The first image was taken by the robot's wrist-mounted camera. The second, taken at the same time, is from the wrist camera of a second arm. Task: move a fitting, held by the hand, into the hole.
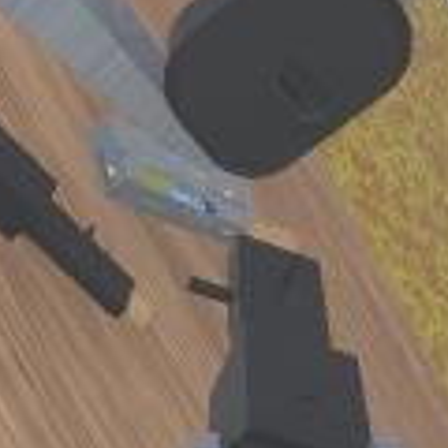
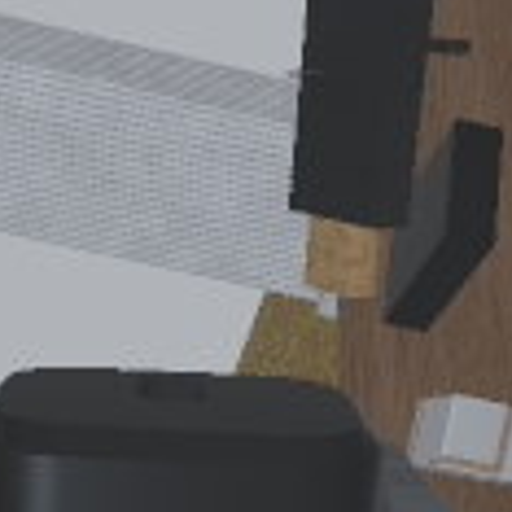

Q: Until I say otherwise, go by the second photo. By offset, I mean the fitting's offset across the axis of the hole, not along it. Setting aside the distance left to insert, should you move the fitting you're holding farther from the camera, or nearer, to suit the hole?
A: Nearer
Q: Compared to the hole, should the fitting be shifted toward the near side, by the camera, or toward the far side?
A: Toward the near side, 13 mm.
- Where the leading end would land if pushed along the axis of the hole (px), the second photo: (331, 365)
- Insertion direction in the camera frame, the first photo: [-0.01, -0.64, 0.77]
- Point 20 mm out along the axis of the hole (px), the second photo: (185, 145)
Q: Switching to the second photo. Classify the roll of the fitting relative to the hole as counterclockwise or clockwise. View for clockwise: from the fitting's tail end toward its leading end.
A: Counterclockwise
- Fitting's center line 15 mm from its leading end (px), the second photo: (355, 119)
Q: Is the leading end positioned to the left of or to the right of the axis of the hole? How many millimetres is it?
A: 14 mm right
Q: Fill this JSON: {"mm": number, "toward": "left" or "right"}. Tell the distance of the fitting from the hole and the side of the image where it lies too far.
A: {"mm": 14, "toward": "right"}
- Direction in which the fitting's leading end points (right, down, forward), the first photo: [0.00, -0.62, 0.78]
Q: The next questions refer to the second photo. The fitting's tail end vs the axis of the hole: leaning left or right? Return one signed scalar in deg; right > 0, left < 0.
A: 0.0
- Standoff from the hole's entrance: 7 mm
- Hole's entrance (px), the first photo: (304, 88)
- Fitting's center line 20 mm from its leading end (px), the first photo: (277, 307)
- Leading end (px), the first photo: (272, 237)
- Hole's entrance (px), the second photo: (170, 388)
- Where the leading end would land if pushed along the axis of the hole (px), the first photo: (269, 215)
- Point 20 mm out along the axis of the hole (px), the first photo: (315, 148)
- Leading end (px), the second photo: (338, 289)
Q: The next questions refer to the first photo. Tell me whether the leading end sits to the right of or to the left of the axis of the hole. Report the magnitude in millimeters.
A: 7 mm left
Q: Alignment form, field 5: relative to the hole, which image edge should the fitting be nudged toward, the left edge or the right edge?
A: Right edge
